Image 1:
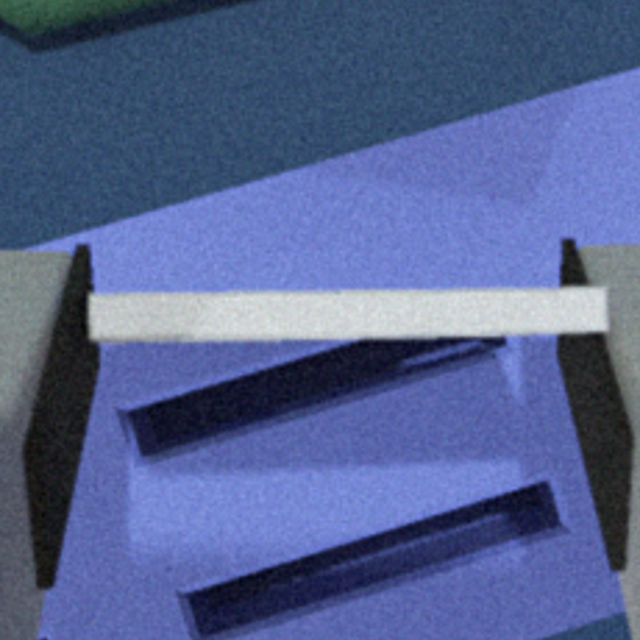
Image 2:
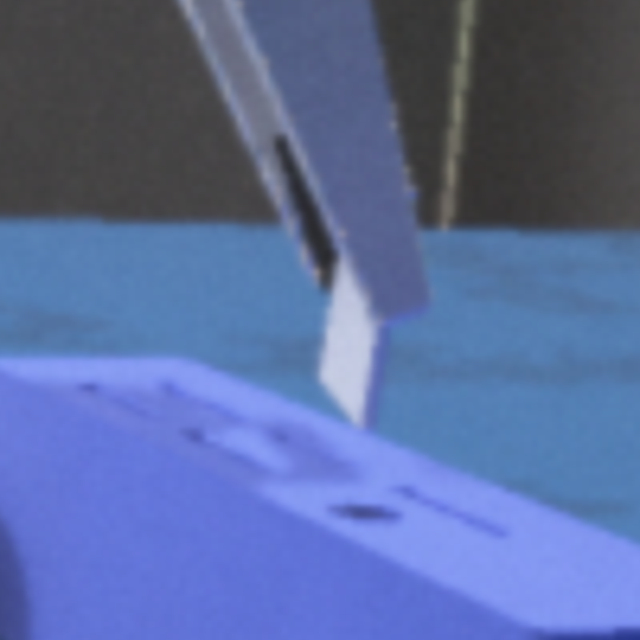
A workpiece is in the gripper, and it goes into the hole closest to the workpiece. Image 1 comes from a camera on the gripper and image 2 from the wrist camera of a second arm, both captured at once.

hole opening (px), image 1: (319, 378)
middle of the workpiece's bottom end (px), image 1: (299, 322)
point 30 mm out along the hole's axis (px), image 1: (315, 406)
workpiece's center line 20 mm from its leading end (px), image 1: (331, 317)
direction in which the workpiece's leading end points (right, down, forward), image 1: [-0.22, -0.04, 0.98]
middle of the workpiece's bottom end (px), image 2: (346, 404)
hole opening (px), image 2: (316, 449)
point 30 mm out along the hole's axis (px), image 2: (338, 226)
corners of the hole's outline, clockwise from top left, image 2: (262, 430), (282, 430), (374, 470), (353, 470)
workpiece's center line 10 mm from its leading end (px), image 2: (357, 332)
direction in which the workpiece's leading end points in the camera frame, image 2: [-0.16, 0.98, 0.14]
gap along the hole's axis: 6.1 mm
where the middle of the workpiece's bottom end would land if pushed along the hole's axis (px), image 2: (342, 449)
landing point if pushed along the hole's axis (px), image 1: (301, 321)
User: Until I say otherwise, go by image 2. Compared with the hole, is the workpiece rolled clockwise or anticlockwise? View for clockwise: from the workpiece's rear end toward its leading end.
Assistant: clockwise
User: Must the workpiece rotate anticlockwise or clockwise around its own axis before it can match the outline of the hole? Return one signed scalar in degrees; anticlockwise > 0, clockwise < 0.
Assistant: 16
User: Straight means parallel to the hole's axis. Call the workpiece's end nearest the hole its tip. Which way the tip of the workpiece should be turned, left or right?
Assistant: It should be turned to the right.
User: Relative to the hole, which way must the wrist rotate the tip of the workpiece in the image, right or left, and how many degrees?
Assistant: Right, 3 degrees
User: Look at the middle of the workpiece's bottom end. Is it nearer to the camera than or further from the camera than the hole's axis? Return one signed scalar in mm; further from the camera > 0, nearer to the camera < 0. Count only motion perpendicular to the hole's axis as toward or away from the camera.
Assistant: 2.0
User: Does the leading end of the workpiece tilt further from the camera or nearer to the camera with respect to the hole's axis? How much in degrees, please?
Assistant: 5° further
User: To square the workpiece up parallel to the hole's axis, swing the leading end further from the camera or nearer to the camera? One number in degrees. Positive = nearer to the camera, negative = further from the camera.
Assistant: 5
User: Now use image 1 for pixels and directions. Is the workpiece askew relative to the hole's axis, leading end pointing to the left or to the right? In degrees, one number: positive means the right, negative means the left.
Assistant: -6
